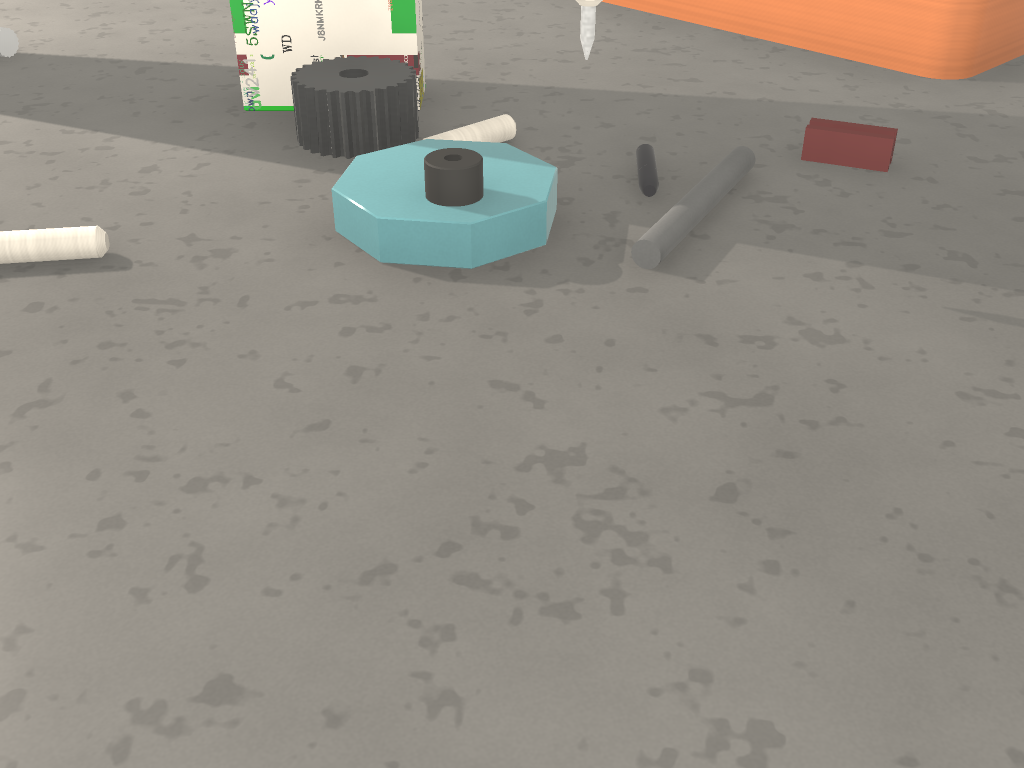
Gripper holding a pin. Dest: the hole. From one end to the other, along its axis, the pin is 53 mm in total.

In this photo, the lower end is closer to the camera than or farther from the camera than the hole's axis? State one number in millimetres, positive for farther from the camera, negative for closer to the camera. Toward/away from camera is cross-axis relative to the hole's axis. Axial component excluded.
+3

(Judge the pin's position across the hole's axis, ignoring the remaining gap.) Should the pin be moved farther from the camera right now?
No

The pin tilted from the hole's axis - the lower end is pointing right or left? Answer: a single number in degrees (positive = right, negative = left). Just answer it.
0
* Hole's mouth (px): (453, 157)
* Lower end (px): (586, 59)
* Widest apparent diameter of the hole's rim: 19 px
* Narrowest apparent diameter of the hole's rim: 7 px
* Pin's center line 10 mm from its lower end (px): (588, 20)
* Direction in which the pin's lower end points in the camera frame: [0.00, 0.84, 0.54]
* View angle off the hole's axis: 69°
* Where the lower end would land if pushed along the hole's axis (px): (583, 153)
